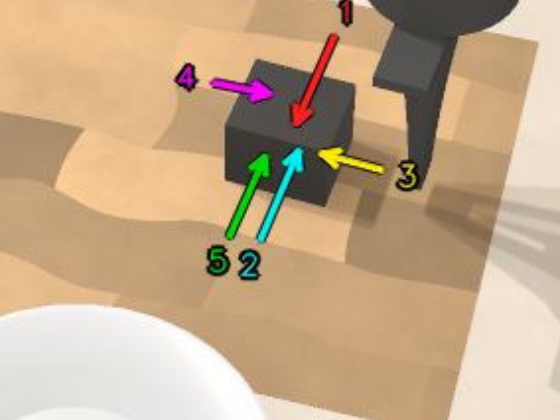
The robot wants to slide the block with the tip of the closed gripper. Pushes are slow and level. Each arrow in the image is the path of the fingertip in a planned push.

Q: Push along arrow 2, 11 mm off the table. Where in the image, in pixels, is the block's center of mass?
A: (290, 132)

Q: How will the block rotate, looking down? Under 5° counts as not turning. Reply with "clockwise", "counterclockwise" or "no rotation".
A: counterclockwise
